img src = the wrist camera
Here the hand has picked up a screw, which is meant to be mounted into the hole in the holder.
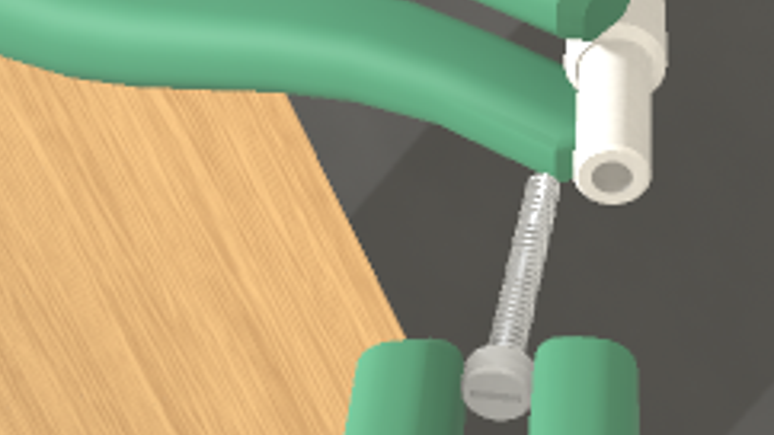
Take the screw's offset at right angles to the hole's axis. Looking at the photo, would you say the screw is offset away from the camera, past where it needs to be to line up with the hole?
No
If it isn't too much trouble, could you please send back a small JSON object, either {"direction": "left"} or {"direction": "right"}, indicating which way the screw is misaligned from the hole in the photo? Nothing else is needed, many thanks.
{"direction": "left"}
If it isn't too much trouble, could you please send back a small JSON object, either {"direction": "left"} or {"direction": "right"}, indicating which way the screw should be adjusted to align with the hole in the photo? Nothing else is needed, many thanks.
{"direction": "right"}
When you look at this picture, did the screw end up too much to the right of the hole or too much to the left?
left
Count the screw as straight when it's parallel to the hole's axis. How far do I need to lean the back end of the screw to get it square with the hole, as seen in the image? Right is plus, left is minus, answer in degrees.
5.7°
